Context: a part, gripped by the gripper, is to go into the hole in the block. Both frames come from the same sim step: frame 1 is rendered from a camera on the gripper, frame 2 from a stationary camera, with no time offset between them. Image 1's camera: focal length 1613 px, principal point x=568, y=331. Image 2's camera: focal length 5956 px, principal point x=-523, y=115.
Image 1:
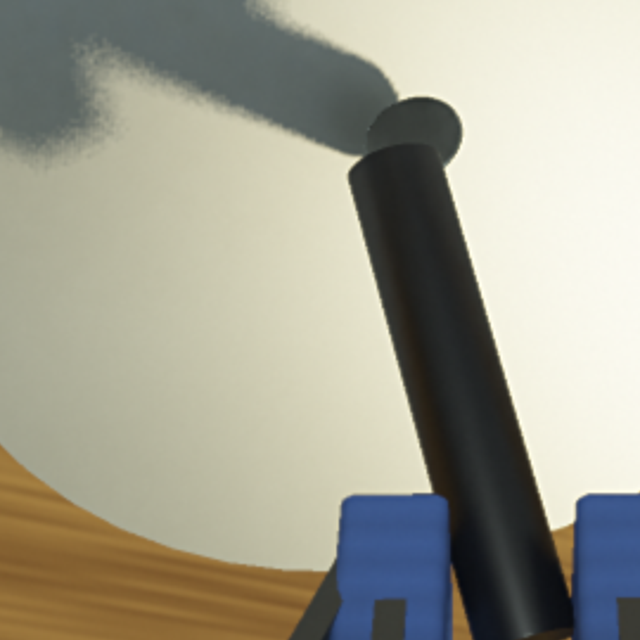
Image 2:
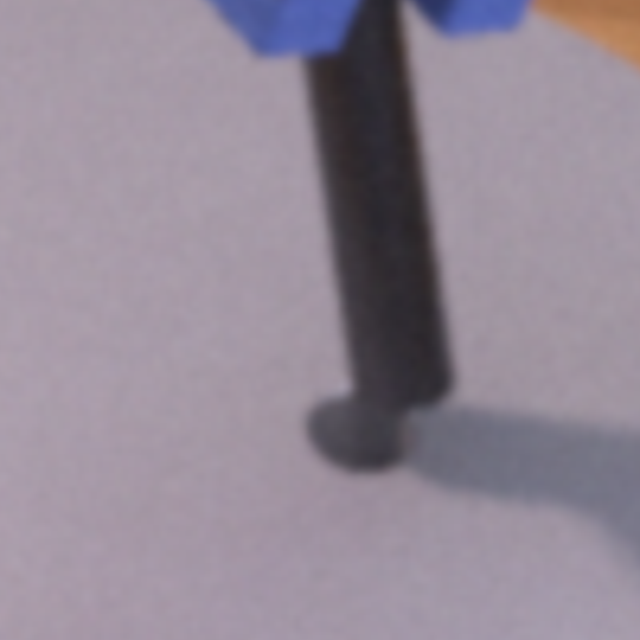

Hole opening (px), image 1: x=414, y=140
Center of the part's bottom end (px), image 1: x=394, y=167
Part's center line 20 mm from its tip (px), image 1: x=465, y=418
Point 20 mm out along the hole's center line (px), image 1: x=496, y=302
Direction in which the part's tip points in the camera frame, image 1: [-0.28, -0.91, 0.32]
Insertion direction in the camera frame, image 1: [-0.34, -0.63, 0.70]
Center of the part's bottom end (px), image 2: x=404, y=388
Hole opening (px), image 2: x=362, y=430
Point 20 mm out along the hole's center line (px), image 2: x=394, y=237
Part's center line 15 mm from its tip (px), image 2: x=375, y=188
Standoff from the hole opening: 4 mm
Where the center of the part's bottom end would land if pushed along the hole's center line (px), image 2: x=398, y=423
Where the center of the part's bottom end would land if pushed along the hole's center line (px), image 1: x=381, y=140
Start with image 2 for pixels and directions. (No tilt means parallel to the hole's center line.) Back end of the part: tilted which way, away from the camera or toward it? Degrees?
Away from the camera, 22.6°
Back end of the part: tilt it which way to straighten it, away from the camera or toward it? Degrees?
Toward the camera, 22.6°
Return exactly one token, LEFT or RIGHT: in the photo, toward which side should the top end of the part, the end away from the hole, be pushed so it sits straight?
RIGHT
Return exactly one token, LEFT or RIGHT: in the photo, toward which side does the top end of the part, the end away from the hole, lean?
LEFT
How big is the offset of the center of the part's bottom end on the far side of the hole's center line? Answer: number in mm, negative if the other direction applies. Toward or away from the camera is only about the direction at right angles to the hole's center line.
1
